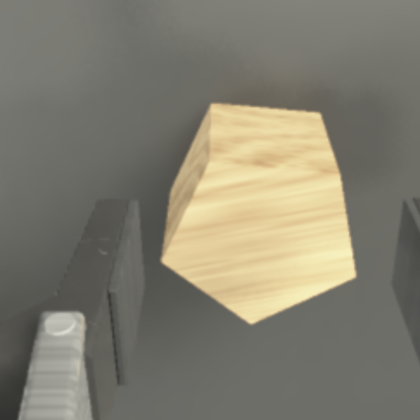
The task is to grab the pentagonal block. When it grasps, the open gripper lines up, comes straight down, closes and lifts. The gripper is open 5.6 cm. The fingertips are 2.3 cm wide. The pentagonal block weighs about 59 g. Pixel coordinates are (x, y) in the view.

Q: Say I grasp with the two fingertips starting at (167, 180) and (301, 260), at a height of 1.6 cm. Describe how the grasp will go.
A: It's held firmly, and lifts cleanly.
